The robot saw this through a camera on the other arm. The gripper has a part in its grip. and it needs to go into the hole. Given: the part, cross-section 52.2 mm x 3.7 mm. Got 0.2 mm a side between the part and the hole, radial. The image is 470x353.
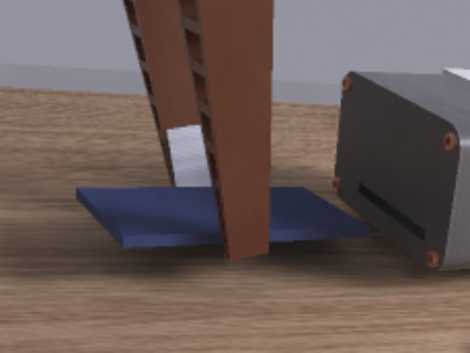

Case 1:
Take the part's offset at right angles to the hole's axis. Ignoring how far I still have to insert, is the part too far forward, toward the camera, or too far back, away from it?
It's too far back.
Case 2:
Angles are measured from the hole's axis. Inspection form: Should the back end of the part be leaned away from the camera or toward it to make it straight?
The back end should be leaned 5° away from the camera.
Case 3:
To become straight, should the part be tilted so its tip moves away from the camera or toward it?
It should be tilted so its tip moves toward the camera.
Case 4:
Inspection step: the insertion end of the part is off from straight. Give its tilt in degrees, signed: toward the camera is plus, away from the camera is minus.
-5°
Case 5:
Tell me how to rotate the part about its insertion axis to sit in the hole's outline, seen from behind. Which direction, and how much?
Clockwise, 3 degrees
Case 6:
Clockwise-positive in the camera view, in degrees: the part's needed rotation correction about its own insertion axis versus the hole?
3°
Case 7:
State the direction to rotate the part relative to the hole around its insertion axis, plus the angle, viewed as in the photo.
clockwise, 3°
